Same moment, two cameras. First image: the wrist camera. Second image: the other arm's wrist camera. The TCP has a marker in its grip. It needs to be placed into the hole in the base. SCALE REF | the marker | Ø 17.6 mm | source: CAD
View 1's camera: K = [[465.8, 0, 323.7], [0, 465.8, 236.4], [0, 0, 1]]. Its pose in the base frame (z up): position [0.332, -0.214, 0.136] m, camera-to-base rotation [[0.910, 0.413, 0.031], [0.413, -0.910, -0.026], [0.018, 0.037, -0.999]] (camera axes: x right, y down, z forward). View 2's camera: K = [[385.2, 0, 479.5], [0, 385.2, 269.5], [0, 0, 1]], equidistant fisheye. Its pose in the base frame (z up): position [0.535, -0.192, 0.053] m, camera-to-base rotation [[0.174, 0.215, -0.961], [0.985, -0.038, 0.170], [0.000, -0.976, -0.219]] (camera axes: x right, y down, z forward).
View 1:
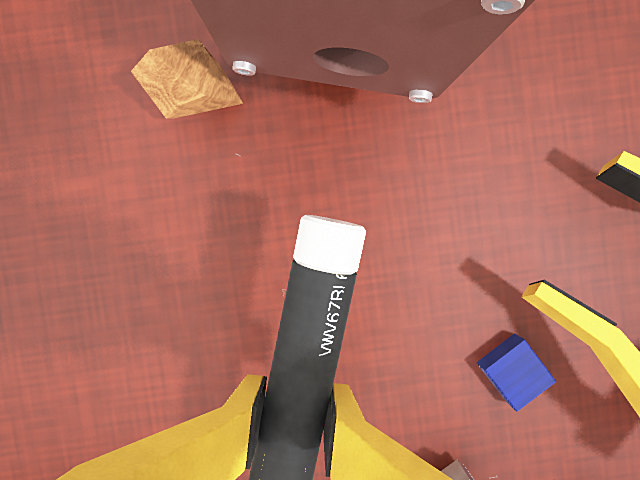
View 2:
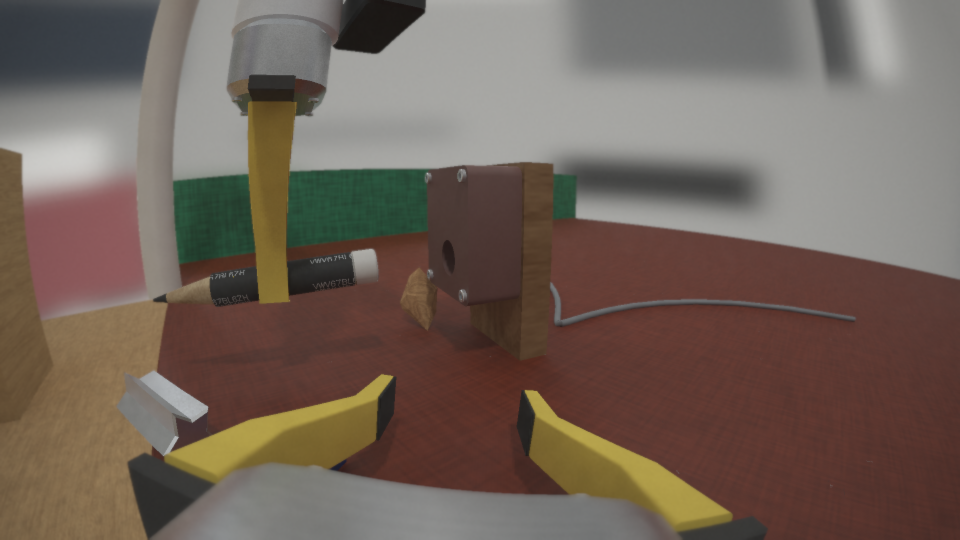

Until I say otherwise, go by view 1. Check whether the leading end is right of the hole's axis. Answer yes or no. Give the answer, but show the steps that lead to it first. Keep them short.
Leading end at [334, 220], hole at [350, 62]
Gap along the axis ≈ 41.4 mm
Pushed straight in, it lands at [358, 64]
Its miss has a component of 7.7 px right
Scale that way ≈ 3.82 px/mm
Offset = 7.7 / 3.82 = 2.0 mm
Final answer: Yes

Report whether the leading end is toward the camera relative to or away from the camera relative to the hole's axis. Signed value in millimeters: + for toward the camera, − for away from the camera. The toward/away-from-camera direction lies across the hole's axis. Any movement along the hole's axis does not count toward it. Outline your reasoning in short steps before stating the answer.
View 1: leading end at [334, 220], hole at [350, 62]
View 2: leading end at [376, 265], hole at [448, 257]
Let g be the gap along the axis, d the offset away from view 1's camera, and s the offset to the right in view 1
s ≈ 2.0 mm
In view 1 it looks 39.2 mm out along the axis: 0.95 g + 0.32 d = 39.2
In view 2 it looks 0.5 mm across the axis (down is positive): 0.99 d + 0.17 s = 0.5
Solving: g = 41.2 mm, d = 0.2 mm
Final answer: -0.2

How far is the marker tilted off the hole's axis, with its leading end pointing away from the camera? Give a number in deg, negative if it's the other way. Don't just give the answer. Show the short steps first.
If it were straight, the marker would be seen about 90° from end-on
It's seen about 93° from end-on
Its rear end leans 93 - 90 = 3° away from the camera, so its leading end points toward the camera
Final answer: -3

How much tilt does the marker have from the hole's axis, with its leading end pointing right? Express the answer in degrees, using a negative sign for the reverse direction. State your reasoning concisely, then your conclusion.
Leading end at [334, 220]
50 mm back along its center line: [297, 398]
If it were straight, that would be at [306, 404]
The difference has a component of 9.6 px left
At about 3.68 px/mm, that's 9.6 / 3.68 = 2.6 mm
Its rear end leans asin(2.6 / 50) = 3° that way, so its leading end points right
Final answer: 3

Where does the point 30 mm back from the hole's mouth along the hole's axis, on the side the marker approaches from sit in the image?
[333, 176]

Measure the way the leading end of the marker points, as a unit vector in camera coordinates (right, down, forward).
[0.20, -0.97, -0.09]

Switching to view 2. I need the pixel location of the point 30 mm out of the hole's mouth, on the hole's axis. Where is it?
[396, 262]

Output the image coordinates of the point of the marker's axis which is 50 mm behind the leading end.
[282, 279]

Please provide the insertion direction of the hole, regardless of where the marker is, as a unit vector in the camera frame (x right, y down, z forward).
[0.90, -0.09, 0.42]

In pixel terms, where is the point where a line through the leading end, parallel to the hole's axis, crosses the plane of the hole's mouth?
[449, 258]
